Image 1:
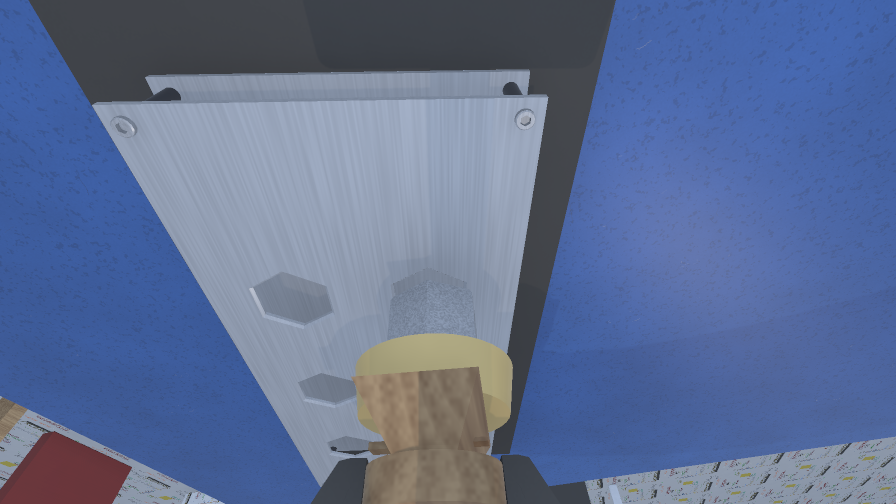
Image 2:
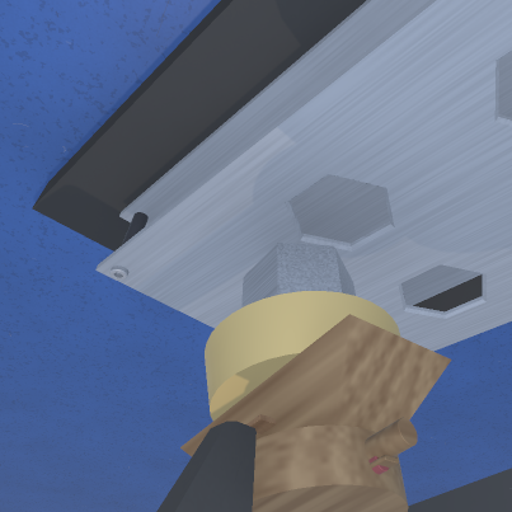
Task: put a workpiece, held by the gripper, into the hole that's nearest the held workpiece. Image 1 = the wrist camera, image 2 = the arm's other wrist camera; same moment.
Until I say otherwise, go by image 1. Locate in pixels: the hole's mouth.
[429, 298]
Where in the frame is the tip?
[434, 305]
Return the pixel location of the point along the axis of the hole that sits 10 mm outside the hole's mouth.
[429, 318]
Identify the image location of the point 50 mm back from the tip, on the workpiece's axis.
[434, 479]
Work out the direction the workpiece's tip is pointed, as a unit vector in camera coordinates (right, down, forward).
[-0.02, -0.73, 0.68]
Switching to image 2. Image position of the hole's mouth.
[340, 215]
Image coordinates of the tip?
[299, 276]
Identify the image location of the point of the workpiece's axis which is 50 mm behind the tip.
[312, 479]
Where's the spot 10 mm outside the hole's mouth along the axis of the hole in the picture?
[341, 243]
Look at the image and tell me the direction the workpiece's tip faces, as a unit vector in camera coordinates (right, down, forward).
[-0.09, -0.62, 0.78]
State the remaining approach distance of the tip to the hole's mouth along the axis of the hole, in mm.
15 mm
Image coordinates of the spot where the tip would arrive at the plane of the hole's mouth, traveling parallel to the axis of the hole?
[302, 232]
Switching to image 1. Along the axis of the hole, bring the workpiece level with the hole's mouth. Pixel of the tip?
[434, 273]
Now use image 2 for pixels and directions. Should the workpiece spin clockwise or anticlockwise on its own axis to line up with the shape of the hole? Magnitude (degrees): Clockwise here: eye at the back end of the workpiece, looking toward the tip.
Clockwise, 7°
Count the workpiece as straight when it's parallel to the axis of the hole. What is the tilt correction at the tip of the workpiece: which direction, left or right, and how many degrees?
Right, 6°
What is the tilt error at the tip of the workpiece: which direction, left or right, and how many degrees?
Left, 6°
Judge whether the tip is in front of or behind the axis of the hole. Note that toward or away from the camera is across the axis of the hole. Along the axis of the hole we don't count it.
Behind
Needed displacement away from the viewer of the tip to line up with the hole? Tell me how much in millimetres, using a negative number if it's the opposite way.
-8
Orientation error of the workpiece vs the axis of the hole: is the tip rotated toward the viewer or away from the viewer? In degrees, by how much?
Away, 5°
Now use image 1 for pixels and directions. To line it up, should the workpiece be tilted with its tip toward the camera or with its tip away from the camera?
Tilt it 8° with its tip away from the camera.
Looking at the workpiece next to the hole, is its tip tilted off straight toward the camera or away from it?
Its tip is tilted off toward the camera.
